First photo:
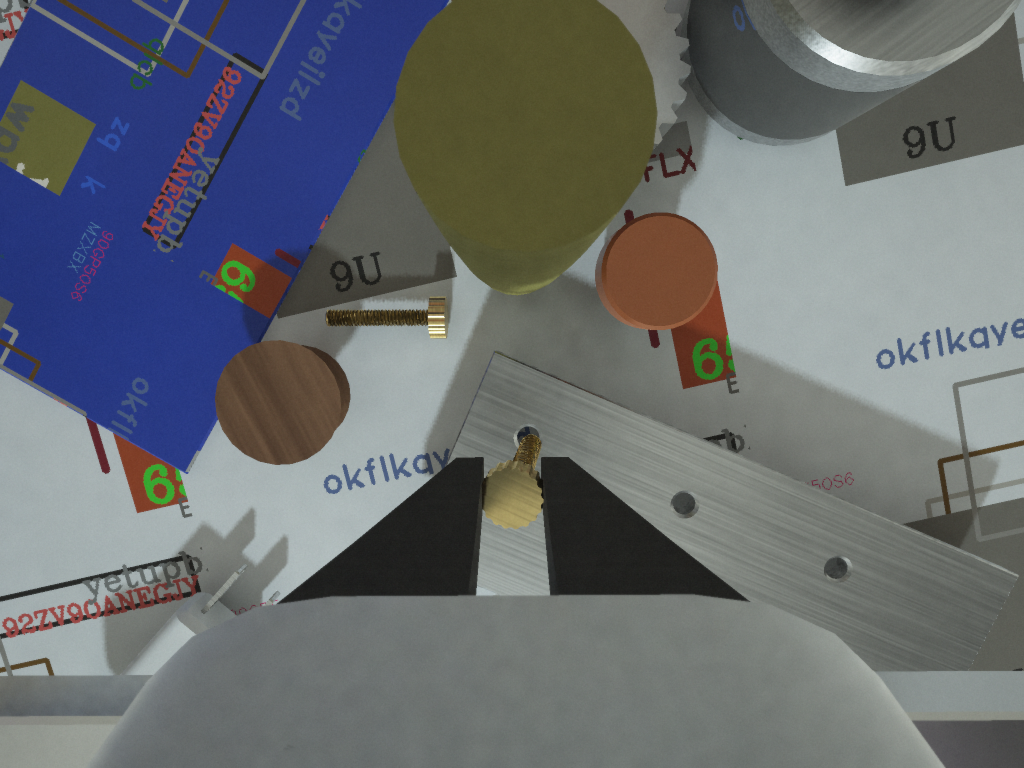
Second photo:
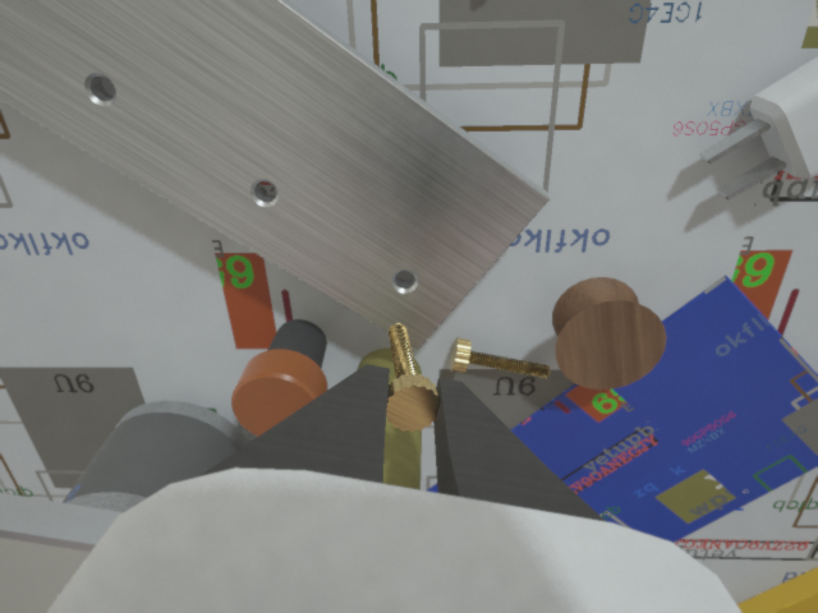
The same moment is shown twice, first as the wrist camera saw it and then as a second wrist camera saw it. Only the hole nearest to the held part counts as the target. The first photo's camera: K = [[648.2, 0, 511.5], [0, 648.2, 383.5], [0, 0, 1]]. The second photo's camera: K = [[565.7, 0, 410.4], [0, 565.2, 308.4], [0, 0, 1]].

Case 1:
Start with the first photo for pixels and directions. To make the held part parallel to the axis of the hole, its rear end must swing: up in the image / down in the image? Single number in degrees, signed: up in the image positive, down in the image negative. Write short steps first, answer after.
Tip at (531, 444)
30 mm back along its center line: (513, 490)
If it were straight, that would be at (536, 475)
The difference has a component of 15.6 px down in the image
At about 5.19 px/mm, that's 15.6 / 5.19 = 3.0 mm
Its rear end leans asin(3.0 / 30) = 6° that way, so its tip points up in the image
Answer: 6
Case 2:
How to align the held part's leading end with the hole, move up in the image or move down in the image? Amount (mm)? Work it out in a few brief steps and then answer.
Tip at (531, 444), hole at (528, 438)
Gap along the axis ≈ 22.5 mm
Pushed straight in, it lands at (528, 427)
Its miss has a component of 10.8 px up in the image
Scale that way ≈ 3.67 px/mm
Offset = 10.8 / 3.67 = 2.9 mm
Answer: down, 2.9 mm
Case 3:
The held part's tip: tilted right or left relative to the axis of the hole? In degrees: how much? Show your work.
Tip at (531, 444)
30 mm back along its center line: (513, 490)
If it were straight, that would be at (536, 475)
The difference has a component of 22.3 px left
At about 5.31 px/mm, that's 22.3 / 5.31 = 4.2 mm
Its rear end leans asin(4.2 / 30) = 8° that way, so its tip points right
Answer: right, 8 degrees
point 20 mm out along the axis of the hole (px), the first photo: (530, 454)
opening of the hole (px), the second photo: (404, 281)
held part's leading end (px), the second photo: (397, 331)
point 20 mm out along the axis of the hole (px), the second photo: (400, 317)
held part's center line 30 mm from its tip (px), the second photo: (410, 398)
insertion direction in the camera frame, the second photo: [0.04, -0.51, 0.86]
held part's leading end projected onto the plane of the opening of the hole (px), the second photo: (402, 289)
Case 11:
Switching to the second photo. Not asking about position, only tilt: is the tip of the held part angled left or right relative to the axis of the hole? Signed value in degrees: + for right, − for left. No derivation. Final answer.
-9
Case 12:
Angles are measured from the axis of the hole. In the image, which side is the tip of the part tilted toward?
Left
